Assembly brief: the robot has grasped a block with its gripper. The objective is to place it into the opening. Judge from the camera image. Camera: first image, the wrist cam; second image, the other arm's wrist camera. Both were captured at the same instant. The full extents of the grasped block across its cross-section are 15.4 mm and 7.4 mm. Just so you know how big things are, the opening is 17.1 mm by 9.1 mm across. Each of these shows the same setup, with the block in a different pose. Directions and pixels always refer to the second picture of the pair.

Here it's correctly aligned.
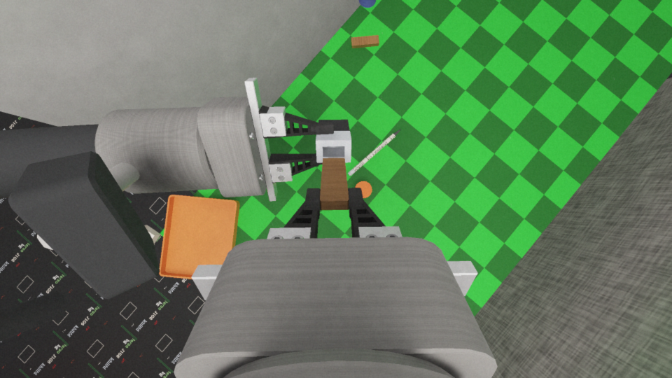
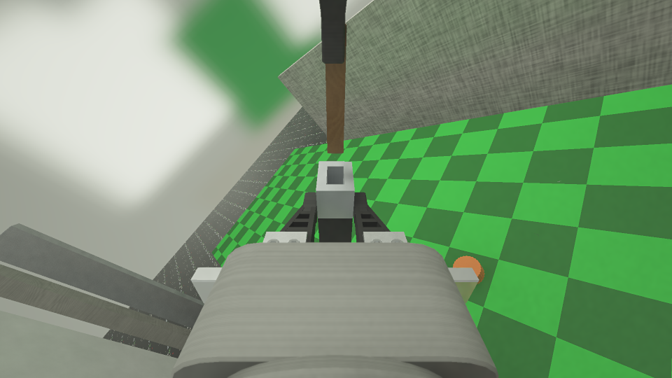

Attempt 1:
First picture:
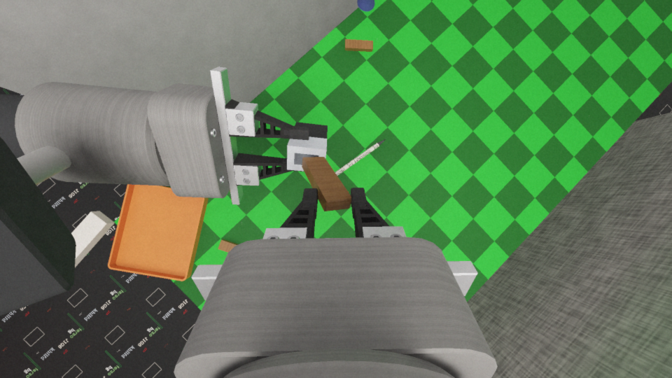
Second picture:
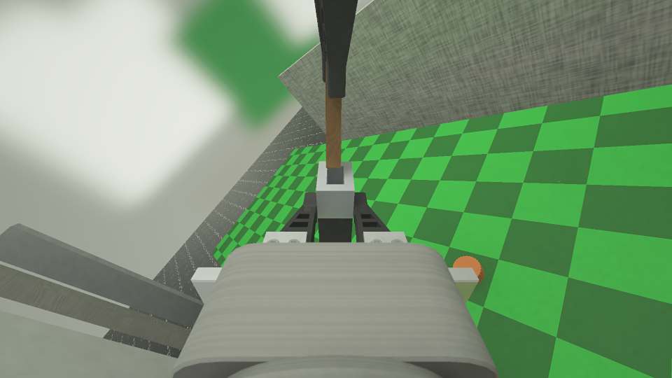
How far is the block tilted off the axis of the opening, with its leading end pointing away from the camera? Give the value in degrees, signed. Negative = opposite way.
-20.5
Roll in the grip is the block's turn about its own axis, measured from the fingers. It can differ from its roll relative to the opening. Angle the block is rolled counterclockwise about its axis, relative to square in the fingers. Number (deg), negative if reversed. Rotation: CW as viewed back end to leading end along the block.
-10.7
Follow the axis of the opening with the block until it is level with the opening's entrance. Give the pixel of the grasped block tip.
[333, 169]

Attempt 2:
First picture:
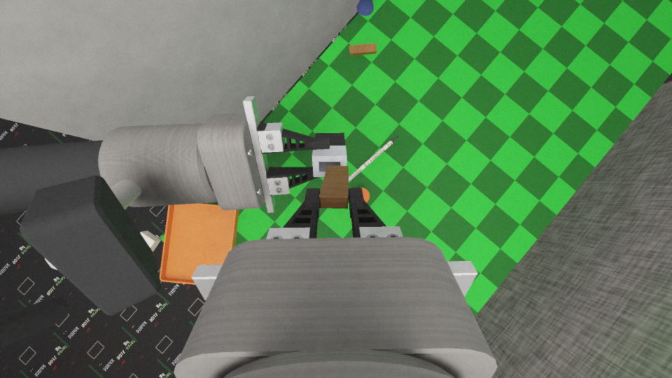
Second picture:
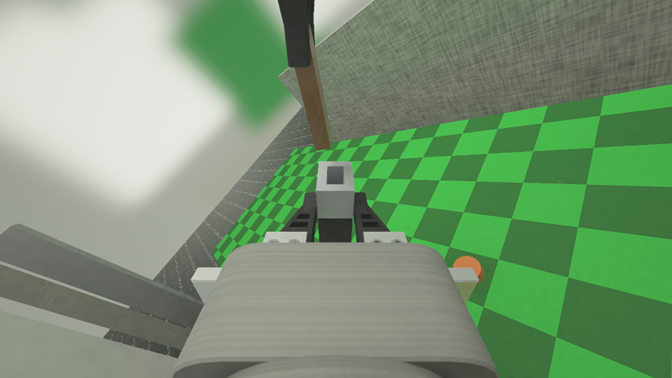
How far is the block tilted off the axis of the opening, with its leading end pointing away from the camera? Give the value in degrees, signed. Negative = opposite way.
+3.6
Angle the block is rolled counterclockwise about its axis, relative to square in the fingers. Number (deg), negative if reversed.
-0.3
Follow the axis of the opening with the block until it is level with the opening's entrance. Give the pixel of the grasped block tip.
[324, 168]

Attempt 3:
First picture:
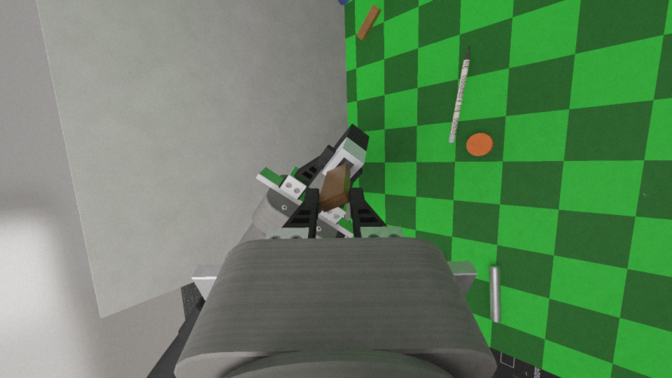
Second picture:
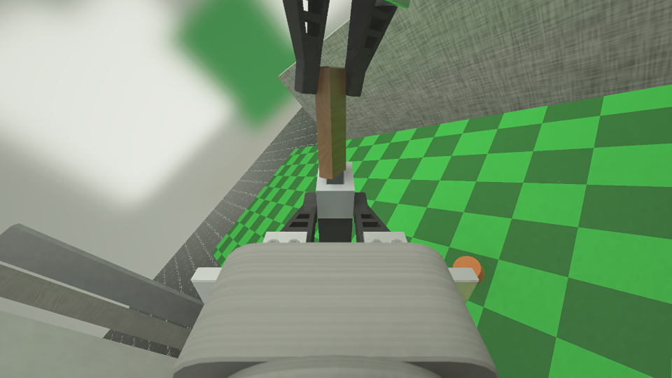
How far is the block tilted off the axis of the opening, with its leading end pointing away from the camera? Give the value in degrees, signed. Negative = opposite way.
-14.0
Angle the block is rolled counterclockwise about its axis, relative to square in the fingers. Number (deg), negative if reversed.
+25.8
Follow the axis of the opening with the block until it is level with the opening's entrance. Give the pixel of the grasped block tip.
[333, 177]
